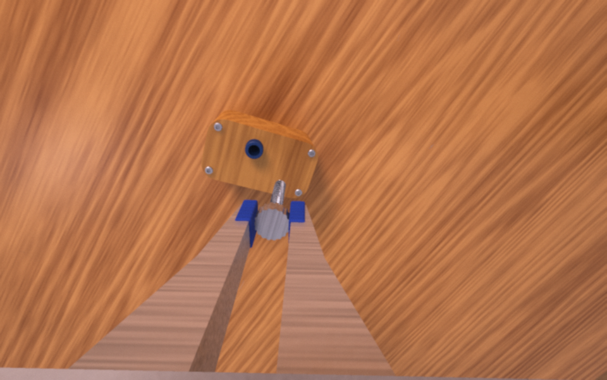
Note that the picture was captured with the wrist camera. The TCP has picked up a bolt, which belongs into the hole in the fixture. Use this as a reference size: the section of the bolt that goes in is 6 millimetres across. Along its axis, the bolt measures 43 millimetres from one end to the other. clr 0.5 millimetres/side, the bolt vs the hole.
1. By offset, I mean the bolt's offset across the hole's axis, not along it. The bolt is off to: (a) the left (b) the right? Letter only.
b
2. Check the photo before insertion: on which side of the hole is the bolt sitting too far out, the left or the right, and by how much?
The right, 14.7 mm
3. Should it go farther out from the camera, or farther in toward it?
Farther in toward the camera, 10.8 mm.
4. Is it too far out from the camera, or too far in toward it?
Too far out from the camera, 10.8 mm.
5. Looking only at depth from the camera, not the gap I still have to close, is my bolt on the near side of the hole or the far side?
It's on the far side.
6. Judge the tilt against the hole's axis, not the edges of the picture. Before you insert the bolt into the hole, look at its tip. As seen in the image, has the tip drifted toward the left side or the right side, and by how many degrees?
The right side, 6.7 degrees
